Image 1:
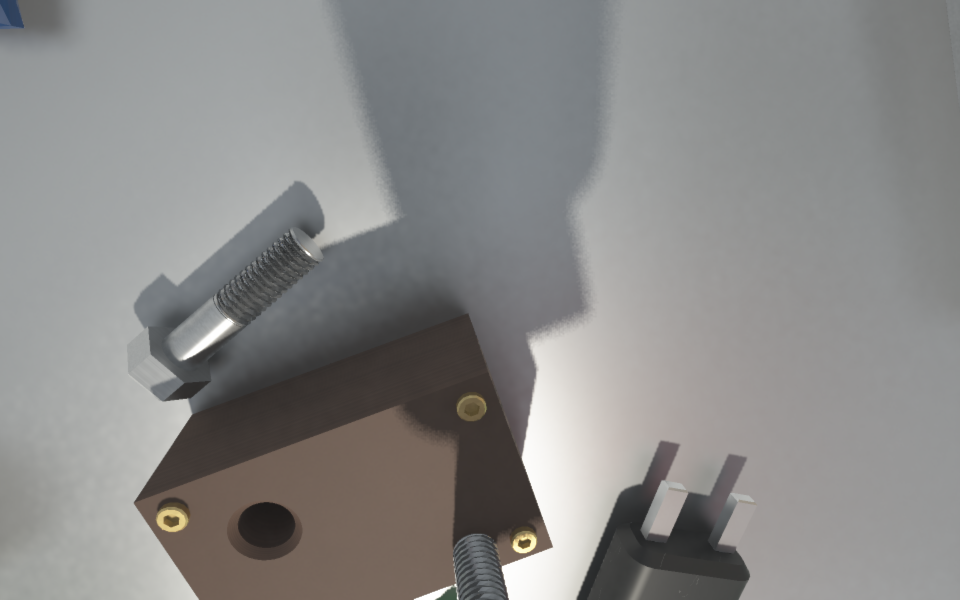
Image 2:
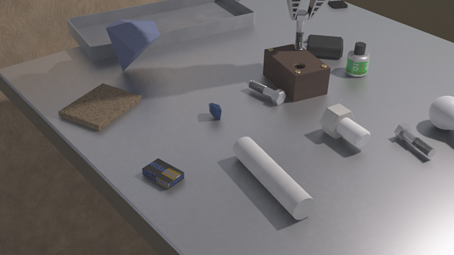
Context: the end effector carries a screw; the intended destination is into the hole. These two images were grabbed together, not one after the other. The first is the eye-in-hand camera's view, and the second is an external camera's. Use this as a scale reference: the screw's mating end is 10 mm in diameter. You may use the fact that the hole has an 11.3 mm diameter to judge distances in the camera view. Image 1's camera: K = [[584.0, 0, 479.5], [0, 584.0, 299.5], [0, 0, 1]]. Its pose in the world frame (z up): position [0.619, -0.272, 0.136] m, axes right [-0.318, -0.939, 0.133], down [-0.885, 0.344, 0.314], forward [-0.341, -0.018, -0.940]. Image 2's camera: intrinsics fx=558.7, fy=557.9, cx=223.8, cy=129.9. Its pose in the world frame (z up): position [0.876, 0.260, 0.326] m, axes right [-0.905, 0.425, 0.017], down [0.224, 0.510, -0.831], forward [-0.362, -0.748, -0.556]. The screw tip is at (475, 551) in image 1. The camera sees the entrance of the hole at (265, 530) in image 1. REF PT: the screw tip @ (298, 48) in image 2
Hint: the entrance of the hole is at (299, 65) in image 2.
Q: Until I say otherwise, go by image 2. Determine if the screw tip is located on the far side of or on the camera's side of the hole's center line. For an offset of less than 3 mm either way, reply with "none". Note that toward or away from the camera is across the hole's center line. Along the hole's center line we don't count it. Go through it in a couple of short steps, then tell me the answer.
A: Image 2: tip at (298, 48), hole at (299, 65)
Image 1: tip at (475, 551), hole at (265, 530)
Let g be the gap along the axis, d the offset away from image 2's camera, and s the offset to the right in image 2
s ≈ -2.6 mm
In image 2 it looks 20.7 mm out along the axis: 0.89 g + 0.45 d = 20.7
In image 1 it looks 43.2 mm across the axis (right is positive): 1.0 d + 0.08 s = 43.2
Solving: g = 1.3 mm, d = 43.4 mm
Answer: Far side
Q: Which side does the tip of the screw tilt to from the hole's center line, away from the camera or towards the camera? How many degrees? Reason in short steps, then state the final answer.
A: If it were straight, the screw would be seen about 65° from end-on
It's seen about 64° from end-on
Its back end leans 65 - 64 = 1° towards the camera, so its tip points away from the camera
Answer: Away, 1 deg
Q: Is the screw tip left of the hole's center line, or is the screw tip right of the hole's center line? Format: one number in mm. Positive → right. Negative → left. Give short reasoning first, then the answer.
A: Tip at (298, 48), hole at (299, 65)
Gap along the axis ≈ 1.2 mm
Pushed straight in, it lands at (298, 49)
Its miss has a component of 2.2 px left
Scale that way ≈ 0.86 px/mm
Offset = 2.2 / 0.86 = 2.6 mm
Answer: -2.6
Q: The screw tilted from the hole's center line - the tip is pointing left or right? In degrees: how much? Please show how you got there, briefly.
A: Tip at (298, 48)
30 mm back along its center line: (300, 25)
If it were straight, that would be at (301, 25)
The difference has a component of 0.8 px left
At about 0.86 px/mm, that's 0.8 / 0.86 = 0.9 mm
Its back end leans asin(0.9 / 30) = 2° that way, so its tip points right
Answer: Right, 2 deg
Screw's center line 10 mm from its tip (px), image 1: (480, 585)
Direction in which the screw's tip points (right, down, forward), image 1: [-0.12, -0.28, 0.95]
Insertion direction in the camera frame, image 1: [-0.13, -0.31, 0.94]
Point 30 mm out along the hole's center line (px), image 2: (301, 41)
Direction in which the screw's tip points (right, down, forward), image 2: [0.02, 0.82, 0.57]
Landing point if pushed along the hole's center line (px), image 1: (474, 547)
